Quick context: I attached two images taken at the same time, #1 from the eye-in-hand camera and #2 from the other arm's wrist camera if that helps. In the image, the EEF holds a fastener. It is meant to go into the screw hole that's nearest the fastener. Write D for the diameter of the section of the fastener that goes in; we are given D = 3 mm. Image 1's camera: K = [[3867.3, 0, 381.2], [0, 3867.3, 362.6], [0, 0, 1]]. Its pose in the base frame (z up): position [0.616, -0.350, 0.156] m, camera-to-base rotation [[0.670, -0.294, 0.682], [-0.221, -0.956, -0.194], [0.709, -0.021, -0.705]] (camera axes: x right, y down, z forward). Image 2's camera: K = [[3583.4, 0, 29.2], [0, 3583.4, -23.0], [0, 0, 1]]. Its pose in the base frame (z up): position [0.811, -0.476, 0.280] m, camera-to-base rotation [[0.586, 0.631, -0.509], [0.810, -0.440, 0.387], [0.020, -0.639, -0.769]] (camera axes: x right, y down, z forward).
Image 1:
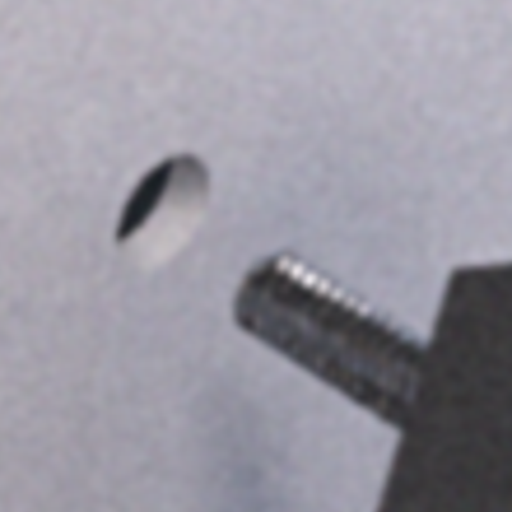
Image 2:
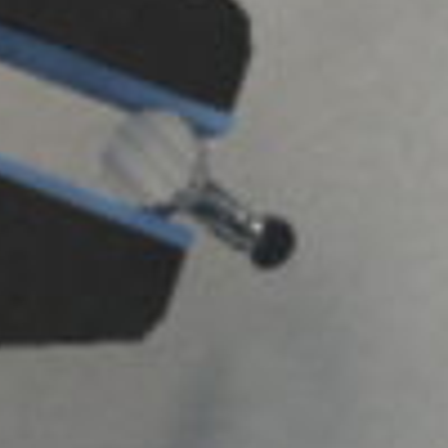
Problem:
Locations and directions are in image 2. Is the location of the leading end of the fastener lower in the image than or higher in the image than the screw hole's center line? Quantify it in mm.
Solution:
lower, 0.5 mm
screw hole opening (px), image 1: [163, 212]
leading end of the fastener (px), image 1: [262, 287]
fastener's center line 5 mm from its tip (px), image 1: [375, 361]
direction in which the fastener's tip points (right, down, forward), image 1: [-0.72, -0.47, 0.51]
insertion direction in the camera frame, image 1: [-0.72, -0.47, 0.51]
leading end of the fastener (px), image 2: [244, 232]
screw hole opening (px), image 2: [268, 242]
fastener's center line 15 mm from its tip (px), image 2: [171, 175]
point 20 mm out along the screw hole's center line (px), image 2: [172, 166]
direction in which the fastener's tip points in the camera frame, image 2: [0.39, 0.33, 0.86]
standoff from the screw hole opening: 4.5 mm
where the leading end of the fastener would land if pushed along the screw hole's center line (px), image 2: [265, 248]
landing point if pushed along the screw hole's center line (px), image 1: [164, 224]
